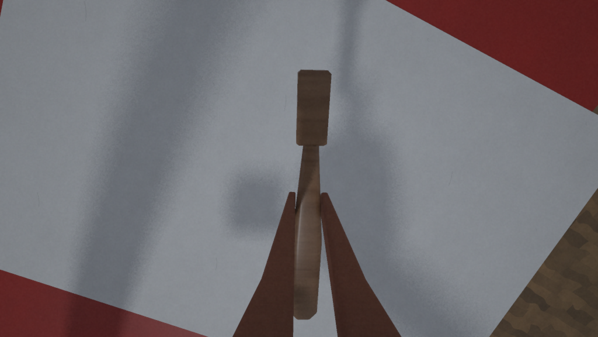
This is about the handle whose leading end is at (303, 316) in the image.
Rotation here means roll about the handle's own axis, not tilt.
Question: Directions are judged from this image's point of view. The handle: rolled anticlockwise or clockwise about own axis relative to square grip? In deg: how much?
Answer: 2.2° anticlockwise

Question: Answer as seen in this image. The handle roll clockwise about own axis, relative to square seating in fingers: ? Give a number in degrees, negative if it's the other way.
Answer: -2.2
